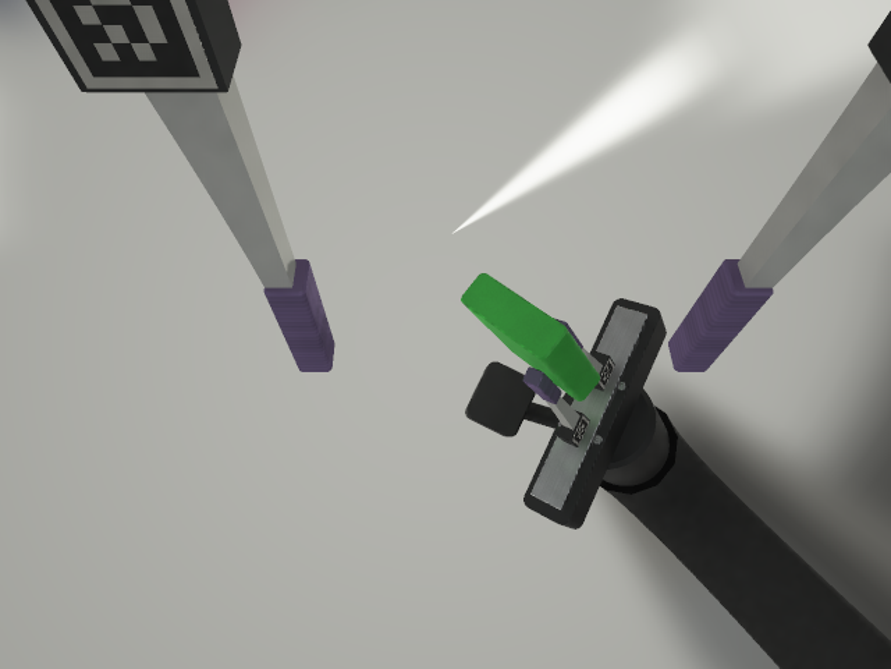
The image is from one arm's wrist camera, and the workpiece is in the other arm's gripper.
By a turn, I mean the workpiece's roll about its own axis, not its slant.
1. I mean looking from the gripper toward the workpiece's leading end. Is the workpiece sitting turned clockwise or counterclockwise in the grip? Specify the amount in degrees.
counterclockwise, 14.8 deg
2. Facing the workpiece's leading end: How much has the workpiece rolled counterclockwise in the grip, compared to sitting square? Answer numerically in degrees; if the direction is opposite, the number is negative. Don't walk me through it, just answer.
-14.8
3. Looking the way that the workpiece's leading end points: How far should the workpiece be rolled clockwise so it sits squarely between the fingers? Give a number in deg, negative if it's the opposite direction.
14.8
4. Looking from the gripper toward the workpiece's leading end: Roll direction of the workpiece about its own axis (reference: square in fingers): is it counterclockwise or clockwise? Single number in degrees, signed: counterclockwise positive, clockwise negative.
14.8
